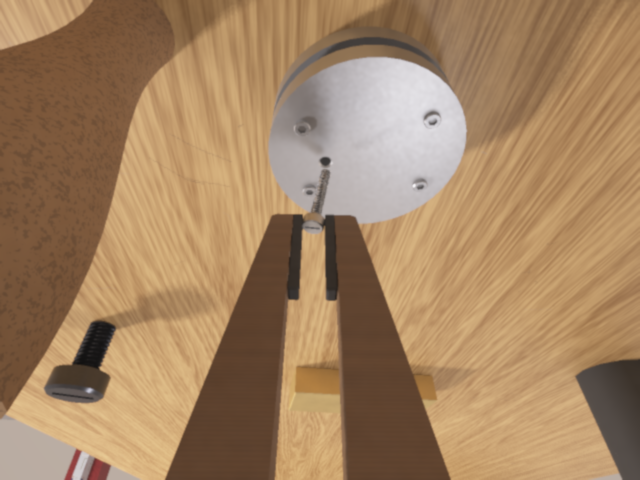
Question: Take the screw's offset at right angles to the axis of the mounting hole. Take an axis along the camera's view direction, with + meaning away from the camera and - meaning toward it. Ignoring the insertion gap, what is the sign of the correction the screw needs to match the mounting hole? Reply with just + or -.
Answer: +

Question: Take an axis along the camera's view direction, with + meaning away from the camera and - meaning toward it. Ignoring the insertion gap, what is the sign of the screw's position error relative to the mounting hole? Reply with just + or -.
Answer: -

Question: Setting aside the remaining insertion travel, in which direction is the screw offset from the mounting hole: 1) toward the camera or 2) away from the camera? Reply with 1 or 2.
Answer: 1

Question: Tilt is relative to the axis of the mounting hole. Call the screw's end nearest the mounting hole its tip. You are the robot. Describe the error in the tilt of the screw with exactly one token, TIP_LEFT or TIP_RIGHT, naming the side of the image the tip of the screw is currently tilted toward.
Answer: TIP_RIGHT

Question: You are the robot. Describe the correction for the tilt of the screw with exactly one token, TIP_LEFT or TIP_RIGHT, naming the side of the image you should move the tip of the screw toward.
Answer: TIP_LEFT

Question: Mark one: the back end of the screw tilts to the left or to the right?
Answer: left

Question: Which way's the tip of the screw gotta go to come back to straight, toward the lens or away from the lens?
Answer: Away

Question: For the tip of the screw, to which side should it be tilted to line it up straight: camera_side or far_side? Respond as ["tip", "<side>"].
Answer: ["tip", "far_side"]
